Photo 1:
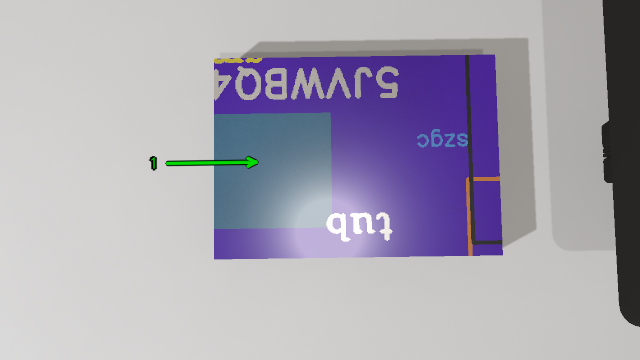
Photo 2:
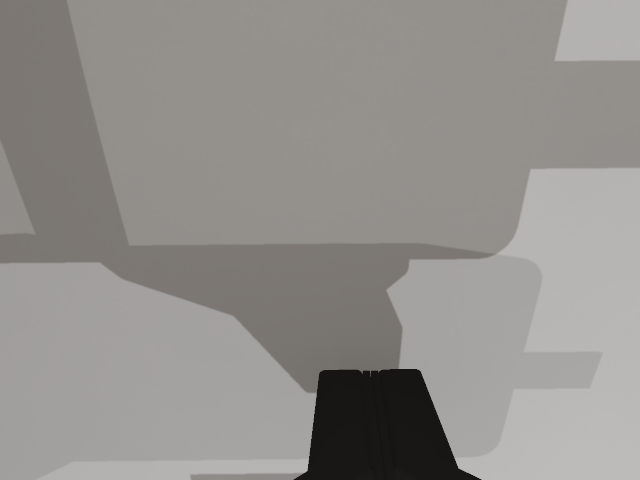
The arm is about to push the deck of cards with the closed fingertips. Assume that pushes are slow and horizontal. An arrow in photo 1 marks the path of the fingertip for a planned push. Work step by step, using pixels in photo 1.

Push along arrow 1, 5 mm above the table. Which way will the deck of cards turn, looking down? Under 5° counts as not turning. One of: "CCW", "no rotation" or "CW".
Center of mass: (355, 159)
Path: (167, 163) to (255, 162)
The line of the push goes through the center of mass.
That leaves almost no lever to turn it.
Answer: no rotation
